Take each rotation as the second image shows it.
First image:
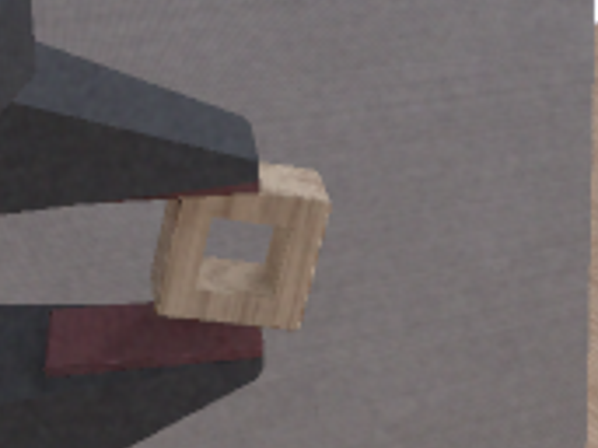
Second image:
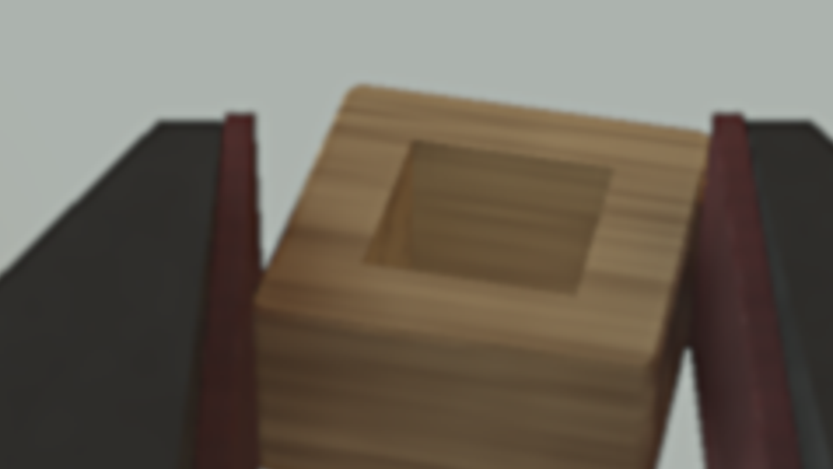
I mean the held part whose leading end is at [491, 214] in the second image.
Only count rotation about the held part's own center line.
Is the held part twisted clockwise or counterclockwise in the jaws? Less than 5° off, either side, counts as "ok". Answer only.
Clockwise
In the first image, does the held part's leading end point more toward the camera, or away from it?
Toward
